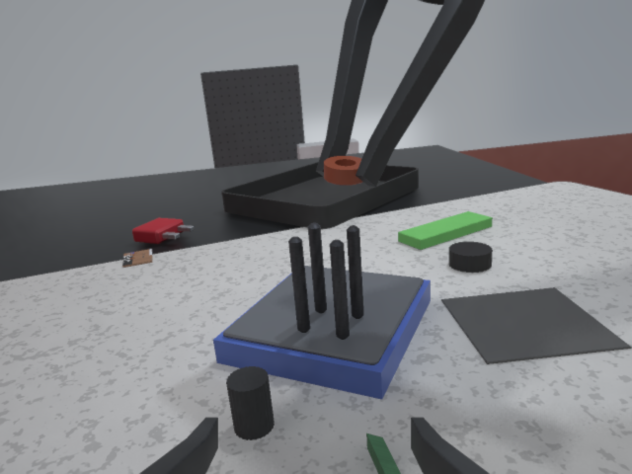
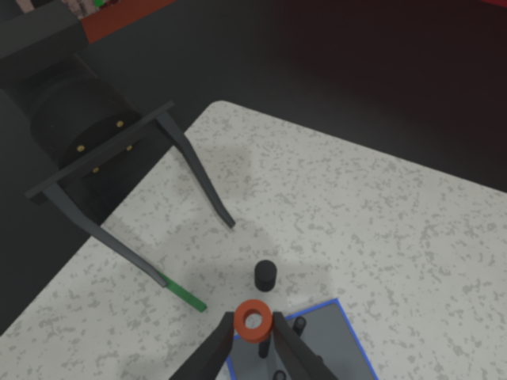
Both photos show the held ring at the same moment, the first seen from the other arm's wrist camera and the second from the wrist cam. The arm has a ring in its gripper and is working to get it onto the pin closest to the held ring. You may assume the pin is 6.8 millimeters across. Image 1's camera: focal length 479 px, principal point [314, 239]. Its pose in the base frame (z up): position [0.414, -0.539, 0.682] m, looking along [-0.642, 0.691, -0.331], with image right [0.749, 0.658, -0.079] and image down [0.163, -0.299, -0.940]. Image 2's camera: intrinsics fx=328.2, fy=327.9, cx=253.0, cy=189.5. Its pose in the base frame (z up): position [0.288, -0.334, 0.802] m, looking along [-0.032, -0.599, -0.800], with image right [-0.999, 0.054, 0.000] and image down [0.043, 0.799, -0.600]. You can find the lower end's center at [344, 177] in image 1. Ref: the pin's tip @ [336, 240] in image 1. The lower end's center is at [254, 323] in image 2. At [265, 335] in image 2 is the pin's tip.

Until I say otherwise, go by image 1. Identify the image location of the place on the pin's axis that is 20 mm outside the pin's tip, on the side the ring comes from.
[333, 199]

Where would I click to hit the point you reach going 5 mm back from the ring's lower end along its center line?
[345, 166]

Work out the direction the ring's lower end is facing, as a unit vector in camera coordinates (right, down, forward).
[0.00, 0.88, 0.47]

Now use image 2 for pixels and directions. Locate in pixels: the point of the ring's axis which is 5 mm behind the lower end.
[252, 319]

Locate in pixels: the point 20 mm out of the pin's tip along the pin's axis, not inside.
[266, 325]

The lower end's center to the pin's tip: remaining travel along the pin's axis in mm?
30.0 mm

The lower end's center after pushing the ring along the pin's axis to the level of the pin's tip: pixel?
[254, 338]

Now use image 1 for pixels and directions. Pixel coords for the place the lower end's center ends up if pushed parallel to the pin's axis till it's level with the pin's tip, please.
[348, 242]

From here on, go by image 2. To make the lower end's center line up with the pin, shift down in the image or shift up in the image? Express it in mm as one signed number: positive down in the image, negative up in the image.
-1.6

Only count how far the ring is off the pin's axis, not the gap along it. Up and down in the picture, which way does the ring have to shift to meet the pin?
Up

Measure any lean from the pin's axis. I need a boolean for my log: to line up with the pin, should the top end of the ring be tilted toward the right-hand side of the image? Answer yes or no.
yes

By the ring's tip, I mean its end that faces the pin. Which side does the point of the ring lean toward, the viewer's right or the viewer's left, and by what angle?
The viewer's right, 9°

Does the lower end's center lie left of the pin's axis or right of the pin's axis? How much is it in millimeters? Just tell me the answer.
Left, 6.1 mm

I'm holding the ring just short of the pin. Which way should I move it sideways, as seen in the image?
Right.

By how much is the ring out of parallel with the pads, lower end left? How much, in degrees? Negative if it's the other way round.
-9

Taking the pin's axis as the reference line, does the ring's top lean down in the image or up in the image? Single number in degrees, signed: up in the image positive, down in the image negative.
3

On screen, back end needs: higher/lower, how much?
Lower, 3°

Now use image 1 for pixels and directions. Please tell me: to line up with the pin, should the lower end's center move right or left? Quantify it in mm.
Left, 5.6 mm
